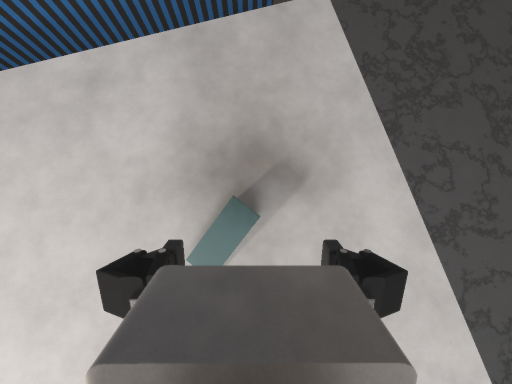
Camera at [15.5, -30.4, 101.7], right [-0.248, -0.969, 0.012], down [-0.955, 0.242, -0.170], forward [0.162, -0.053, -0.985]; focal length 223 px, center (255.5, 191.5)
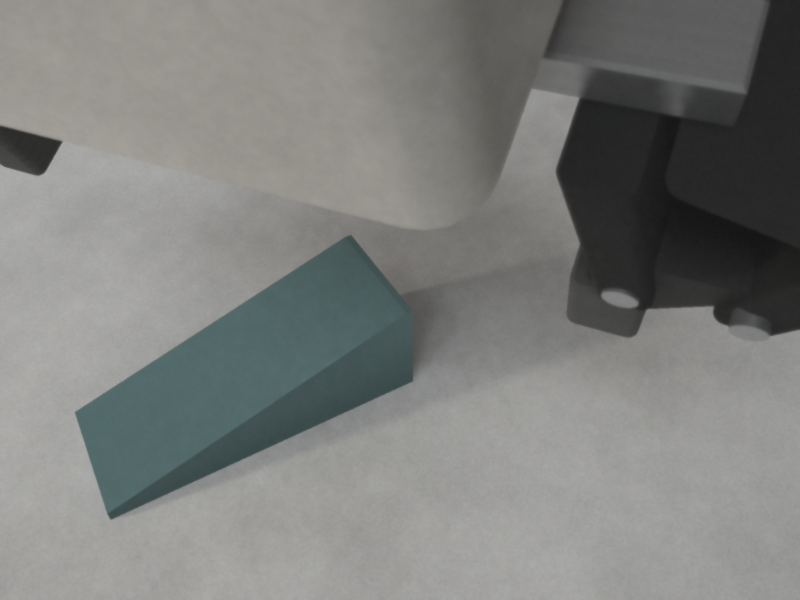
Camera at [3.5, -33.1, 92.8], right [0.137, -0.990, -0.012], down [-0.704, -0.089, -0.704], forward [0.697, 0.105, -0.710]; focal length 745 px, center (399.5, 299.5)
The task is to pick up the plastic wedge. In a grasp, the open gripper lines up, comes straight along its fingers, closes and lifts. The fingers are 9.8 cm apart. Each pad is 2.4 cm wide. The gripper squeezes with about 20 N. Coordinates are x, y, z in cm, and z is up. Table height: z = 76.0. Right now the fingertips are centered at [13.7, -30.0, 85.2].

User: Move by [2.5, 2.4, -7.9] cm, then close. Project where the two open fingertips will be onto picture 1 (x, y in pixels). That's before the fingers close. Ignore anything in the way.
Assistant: [179, 230] and [270, 230]

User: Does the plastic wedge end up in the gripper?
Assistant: Yes

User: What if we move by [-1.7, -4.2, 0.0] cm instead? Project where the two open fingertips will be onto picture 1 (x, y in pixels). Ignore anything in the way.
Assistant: [247, 264] and [384, 265]

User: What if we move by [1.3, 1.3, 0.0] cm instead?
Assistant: [163, 242] and [299, 242]
